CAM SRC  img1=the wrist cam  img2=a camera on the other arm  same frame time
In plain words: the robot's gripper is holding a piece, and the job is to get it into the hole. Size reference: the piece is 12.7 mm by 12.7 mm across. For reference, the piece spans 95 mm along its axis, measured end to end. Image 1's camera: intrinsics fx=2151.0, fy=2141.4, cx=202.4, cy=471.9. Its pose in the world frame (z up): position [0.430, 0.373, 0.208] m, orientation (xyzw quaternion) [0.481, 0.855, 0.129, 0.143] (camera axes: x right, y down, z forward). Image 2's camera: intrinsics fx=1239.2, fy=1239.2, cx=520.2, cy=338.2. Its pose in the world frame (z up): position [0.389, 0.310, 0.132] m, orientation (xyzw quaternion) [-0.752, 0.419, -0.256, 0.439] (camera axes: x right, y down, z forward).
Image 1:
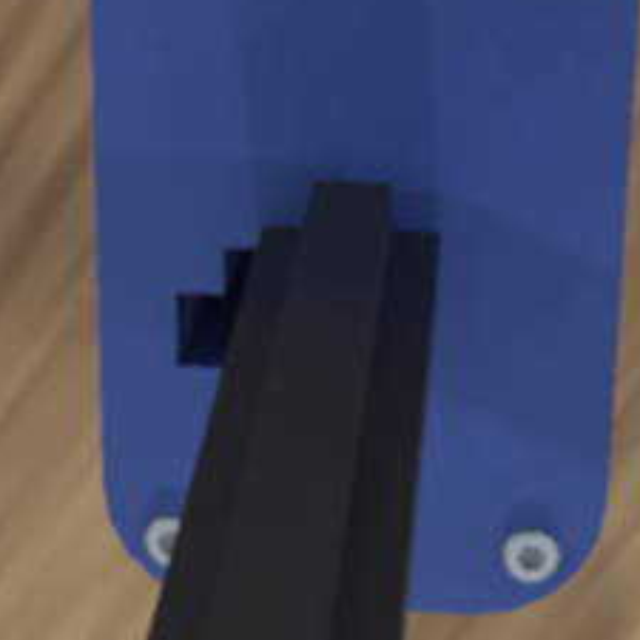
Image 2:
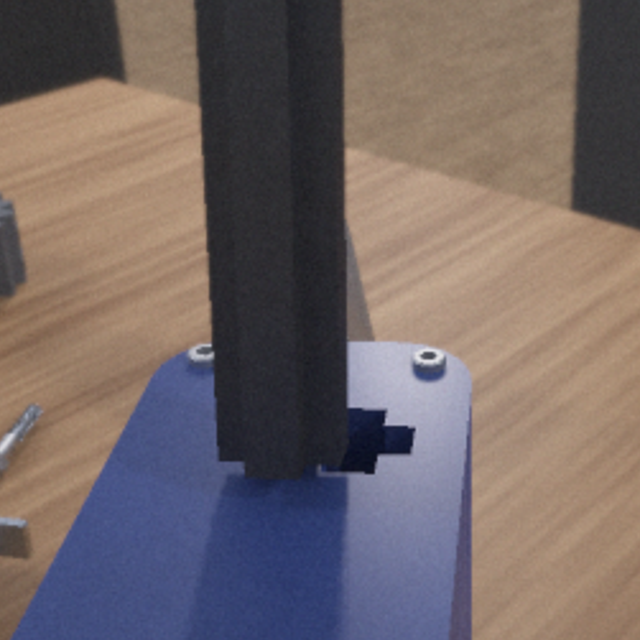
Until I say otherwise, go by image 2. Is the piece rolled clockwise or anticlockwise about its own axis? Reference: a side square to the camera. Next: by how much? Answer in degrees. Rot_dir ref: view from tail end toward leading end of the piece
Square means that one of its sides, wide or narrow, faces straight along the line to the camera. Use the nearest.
Clockwise, 12 deg

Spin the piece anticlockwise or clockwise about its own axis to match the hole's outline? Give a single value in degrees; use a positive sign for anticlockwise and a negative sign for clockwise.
1

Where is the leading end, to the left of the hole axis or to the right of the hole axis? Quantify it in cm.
Left, 0.76 cm

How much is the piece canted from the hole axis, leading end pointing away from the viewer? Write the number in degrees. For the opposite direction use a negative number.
-9

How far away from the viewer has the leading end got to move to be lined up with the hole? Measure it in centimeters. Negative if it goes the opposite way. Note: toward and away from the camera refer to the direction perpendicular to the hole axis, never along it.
0.47

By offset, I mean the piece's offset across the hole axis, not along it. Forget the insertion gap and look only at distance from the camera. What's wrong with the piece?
Too close to the camera.
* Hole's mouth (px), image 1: [262, 332]
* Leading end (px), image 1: [350, 263]
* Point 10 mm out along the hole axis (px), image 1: [248, 374]
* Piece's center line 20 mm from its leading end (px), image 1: [326, 392]
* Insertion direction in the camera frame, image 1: [0.12, -0.36, 0.93]
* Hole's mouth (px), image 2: [355, 439]
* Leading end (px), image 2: [284, 452]
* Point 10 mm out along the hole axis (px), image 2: [350, 361]
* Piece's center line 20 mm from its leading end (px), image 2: [278, 271]
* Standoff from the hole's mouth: 0.23 cm
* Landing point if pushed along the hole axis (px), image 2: [286, 469]
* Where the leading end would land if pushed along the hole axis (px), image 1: [352, 255]

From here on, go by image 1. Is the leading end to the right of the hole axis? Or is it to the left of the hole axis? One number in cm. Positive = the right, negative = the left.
0.49

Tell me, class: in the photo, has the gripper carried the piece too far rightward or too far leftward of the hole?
It has carried it too far rightward.

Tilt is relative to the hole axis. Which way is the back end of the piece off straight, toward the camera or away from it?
Away from the camera, by 9°.

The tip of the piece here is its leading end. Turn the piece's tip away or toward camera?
away
